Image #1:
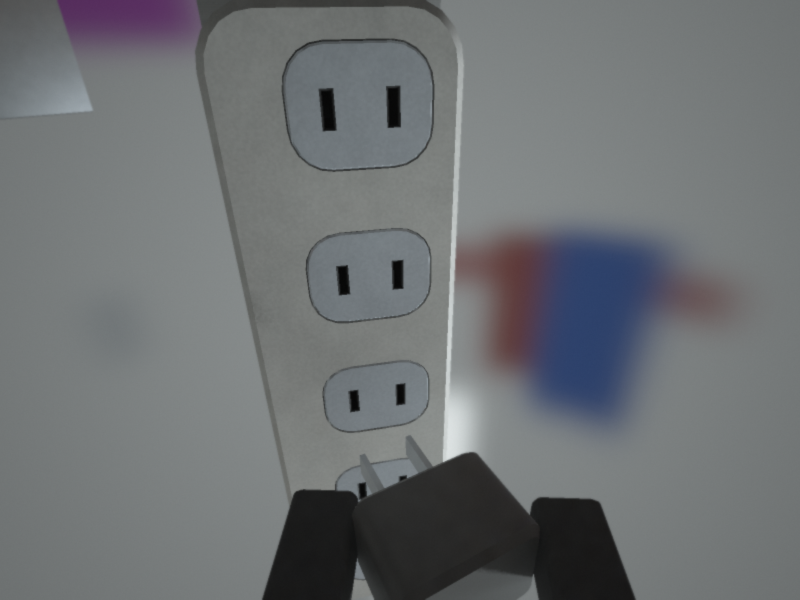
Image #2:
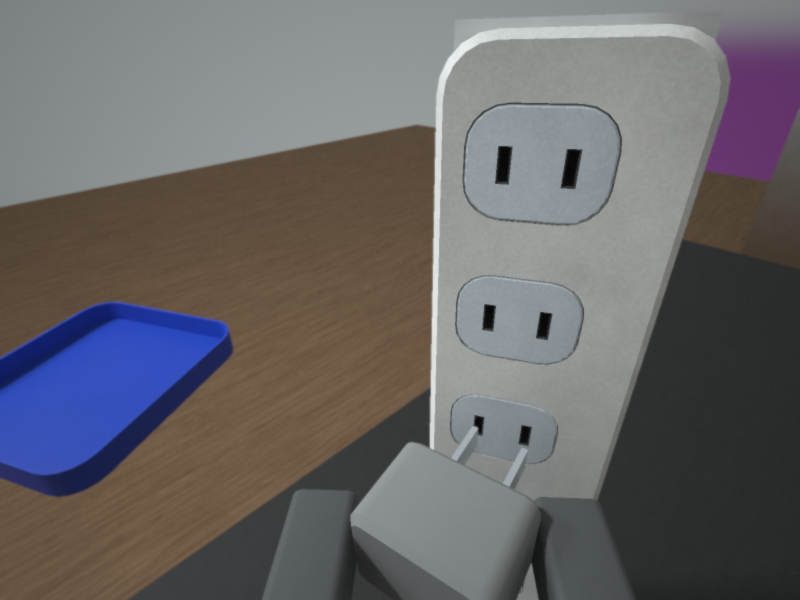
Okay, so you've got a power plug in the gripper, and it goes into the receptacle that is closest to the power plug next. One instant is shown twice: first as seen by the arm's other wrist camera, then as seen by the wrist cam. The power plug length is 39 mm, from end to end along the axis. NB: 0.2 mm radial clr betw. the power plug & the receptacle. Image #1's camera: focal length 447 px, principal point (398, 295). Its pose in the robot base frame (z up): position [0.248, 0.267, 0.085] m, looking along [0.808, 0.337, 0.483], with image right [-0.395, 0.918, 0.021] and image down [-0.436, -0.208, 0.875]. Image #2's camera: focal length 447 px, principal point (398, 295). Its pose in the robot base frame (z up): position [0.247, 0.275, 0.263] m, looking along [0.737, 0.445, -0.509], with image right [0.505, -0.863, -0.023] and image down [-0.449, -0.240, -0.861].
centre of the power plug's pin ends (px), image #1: (385, 452)
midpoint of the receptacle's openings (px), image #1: (377, 397)
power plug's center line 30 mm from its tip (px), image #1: (448, 555)
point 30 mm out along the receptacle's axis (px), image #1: (398, 492)
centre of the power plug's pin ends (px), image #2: (499, 445)
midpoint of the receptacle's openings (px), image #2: (501, 430)
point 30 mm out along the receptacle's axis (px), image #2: (485, 529)
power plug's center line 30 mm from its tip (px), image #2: (439, 548)
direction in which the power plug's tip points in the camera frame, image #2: [0.55, -0.45, 0.70]
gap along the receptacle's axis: 12.2 mm
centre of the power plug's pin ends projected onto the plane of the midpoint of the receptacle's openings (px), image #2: (504, 410)
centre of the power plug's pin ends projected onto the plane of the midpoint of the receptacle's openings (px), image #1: (378, 418)
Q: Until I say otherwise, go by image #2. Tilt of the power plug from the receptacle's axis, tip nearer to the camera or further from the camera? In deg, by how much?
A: nearer, 1.3°
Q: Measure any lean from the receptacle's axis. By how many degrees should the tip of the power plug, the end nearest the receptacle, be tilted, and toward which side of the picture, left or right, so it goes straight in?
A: 16.0° to the left
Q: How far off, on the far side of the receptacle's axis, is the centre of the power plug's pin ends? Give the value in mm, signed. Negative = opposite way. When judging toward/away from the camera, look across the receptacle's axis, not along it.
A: -7.7
